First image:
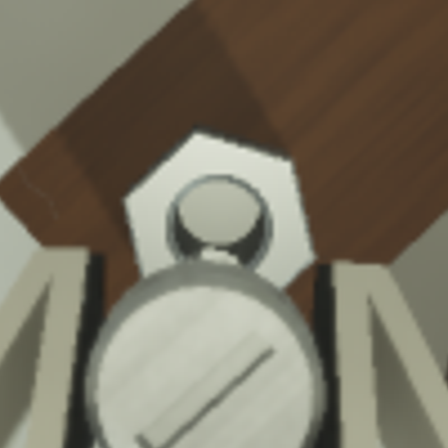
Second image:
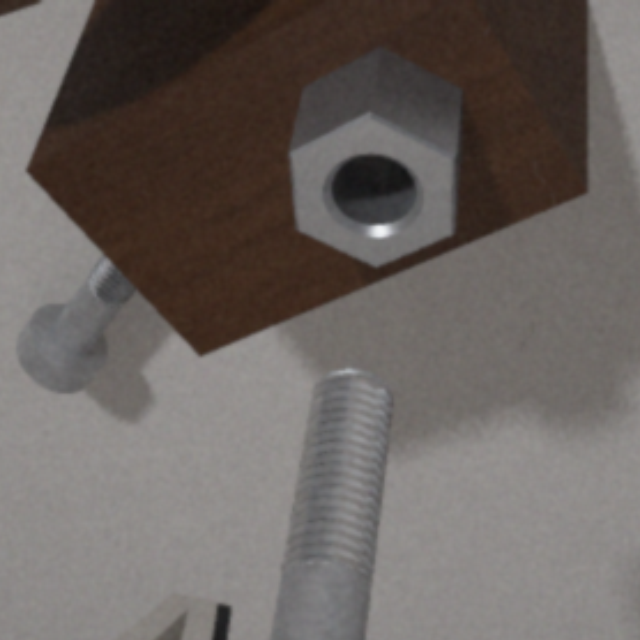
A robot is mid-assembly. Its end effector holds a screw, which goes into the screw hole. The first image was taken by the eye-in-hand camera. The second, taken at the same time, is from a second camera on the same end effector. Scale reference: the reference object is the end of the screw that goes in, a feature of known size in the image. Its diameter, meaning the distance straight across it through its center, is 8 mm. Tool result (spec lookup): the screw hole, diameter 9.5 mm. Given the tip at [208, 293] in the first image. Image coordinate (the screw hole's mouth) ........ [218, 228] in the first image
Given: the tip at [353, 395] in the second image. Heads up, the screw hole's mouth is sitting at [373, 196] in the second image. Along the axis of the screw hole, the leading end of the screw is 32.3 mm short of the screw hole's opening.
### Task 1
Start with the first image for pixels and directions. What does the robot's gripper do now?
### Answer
Move the screw 0.8 mm right and 2.2 mm up in the image. Then slide it straight in.
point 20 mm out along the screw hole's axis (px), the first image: [218, 251]
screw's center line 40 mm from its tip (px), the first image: [205, 379]
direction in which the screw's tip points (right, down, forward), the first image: [0.05, 0.03, 1.00]
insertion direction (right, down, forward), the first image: [0.05, 0.03, 1.00]
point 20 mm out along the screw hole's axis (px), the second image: [354, 321]
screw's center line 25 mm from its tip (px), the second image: [321, 612]
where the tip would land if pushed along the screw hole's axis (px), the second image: [384, 182]
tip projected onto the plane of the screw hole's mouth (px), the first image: [210, 249]
